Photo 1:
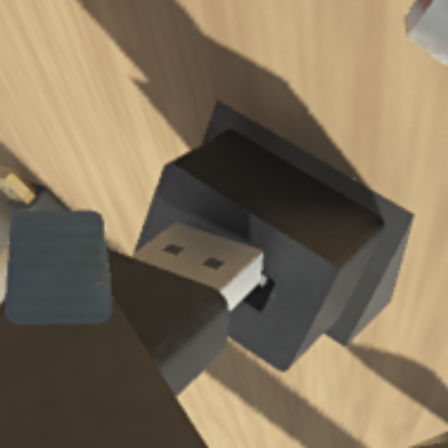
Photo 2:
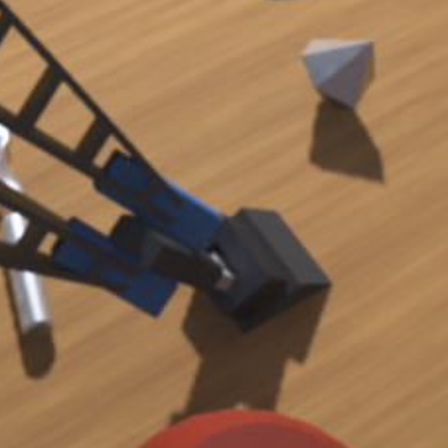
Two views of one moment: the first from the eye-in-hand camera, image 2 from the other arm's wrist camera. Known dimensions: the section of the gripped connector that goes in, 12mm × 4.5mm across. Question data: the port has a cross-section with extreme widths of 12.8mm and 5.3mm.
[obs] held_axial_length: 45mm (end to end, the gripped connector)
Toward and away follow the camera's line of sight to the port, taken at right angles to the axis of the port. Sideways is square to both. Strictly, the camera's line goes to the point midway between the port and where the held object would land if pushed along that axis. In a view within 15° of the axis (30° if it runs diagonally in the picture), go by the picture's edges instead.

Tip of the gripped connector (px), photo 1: (217, 251)
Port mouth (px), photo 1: (226, 269)
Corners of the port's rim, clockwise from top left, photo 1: (191, 225), (277, 281), (261, 313), (178, 257)
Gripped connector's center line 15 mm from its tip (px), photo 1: (145, 312)
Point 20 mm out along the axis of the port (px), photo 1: (124, 343)
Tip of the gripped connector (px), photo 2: (215, 273)
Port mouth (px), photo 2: (221, 264)
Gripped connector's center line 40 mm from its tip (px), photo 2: (144, 243)
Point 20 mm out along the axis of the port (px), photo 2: (188, 254)
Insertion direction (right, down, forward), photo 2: [0.53, 0.08, 0.84]
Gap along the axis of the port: 0.0014 m
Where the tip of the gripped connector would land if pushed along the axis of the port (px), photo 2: (217, 273)
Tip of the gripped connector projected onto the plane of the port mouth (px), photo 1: (223, 246)
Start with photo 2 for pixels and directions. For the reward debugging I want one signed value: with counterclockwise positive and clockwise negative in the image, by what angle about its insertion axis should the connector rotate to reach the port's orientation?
-15.5°
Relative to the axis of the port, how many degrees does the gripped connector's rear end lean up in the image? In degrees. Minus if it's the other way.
3.6
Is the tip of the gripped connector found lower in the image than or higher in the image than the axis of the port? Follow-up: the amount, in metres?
Lower, 0.0030 m
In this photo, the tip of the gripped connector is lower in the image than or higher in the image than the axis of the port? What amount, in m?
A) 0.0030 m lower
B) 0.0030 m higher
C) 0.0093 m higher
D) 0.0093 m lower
A
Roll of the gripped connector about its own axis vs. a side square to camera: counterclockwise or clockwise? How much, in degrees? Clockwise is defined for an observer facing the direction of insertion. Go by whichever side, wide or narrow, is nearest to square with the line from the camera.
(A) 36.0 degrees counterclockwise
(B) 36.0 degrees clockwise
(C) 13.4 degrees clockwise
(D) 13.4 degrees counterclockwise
C
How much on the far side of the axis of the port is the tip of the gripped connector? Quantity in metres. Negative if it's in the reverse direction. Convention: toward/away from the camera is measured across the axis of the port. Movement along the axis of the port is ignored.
0.0003
